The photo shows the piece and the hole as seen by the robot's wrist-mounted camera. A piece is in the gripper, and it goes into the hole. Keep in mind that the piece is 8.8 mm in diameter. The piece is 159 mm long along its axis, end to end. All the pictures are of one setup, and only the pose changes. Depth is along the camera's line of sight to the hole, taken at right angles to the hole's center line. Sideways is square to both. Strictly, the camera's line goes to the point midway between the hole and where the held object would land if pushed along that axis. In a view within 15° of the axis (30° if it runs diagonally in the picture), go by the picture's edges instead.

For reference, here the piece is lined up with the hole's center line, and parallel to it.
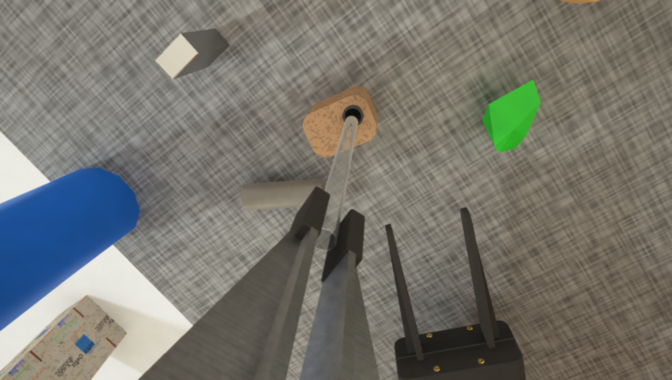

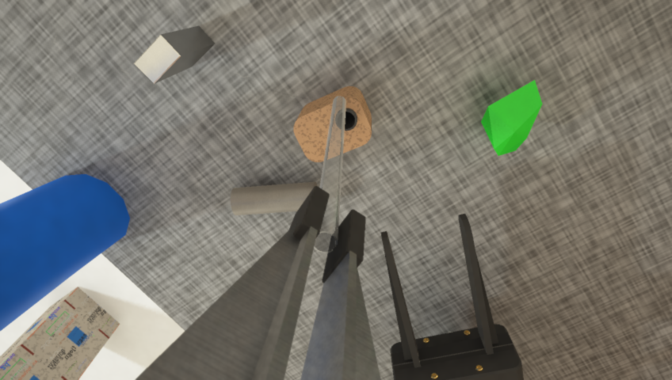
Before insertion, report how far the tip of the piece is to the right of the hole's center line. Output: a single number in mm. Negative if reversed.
-6.8
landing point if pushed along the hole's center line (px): [339, 102]
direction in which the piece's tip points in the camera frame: [0.04, -0.47, 0.88]

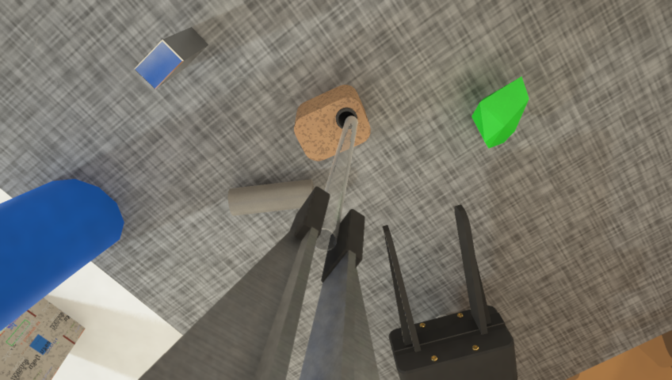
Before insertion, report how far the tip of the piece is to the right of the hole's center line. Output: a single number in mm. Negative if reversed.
2.8
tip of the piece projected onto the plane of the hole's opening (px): [350, 118]
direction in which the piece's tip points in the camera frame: [0.09, -0.39, 0.92]

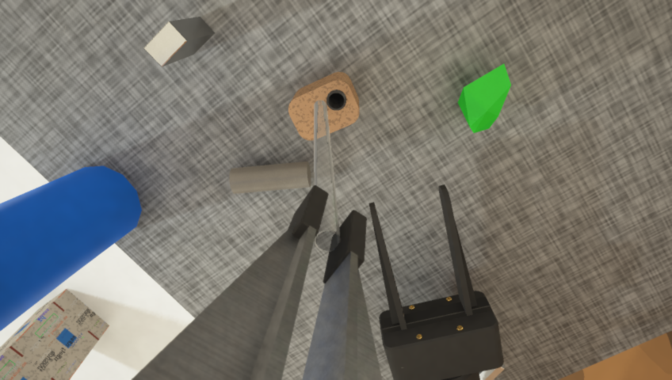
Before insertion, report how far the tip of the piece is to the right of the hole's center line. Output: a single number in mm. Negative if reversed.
-9.2
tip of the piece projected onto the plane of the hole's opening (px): [323, 94]
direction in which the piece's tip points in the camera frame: [-0.05, -0.45, 0.89]

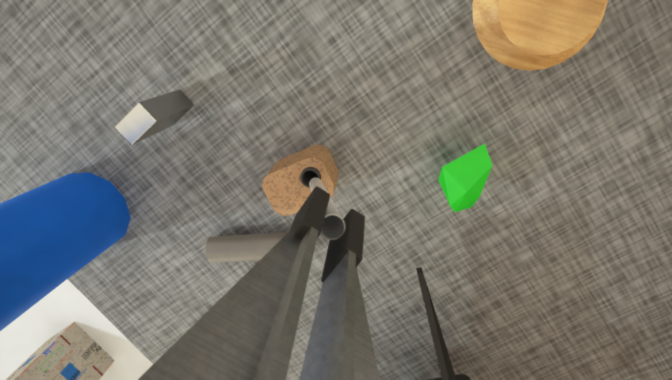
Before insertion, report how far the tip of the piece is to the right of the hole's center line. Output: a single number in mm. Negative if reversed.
5.0
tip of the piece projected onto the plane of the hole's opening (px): [317, 177]
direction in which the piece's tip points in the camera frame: [-0.08, -0.10, 0.99]

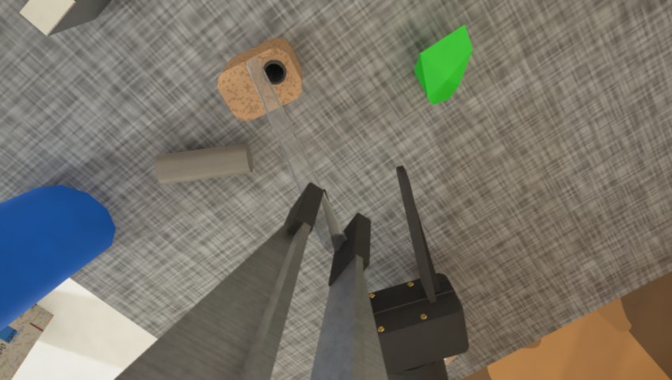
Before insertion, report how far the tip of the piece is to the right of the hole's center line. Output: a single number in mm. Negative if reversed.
-11.8
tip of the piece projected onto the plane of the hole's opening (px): [254, 64]
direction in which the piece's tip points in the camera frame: [-0.31, -0.59, 0.74]

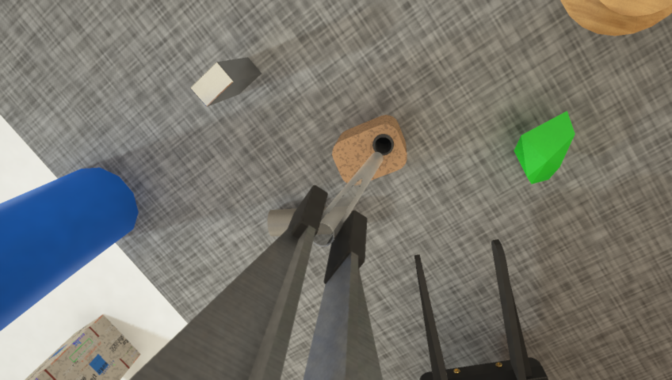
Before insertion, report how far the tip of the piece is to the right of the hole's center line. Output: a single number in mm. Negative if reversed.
-3.6
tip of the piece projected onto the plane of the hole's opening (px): [377, 153]
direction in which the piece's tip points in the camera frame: [0.20, -0.23, 0.95]

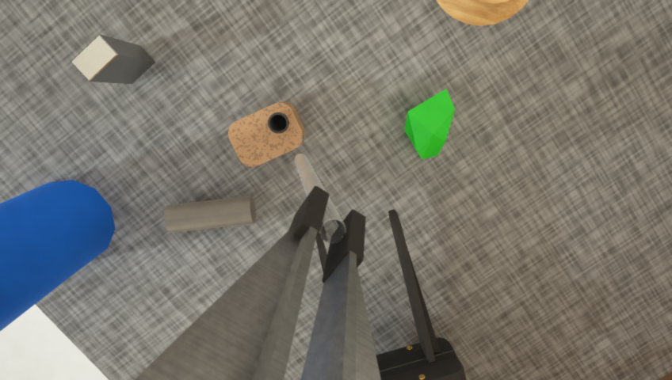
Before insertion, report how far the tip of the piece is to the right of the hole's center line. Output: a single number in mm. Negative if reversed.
16.4
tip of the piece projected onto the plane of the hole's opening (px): [301, 156]
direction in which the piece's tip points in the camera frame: [-0.15, -0.21, 0.97]
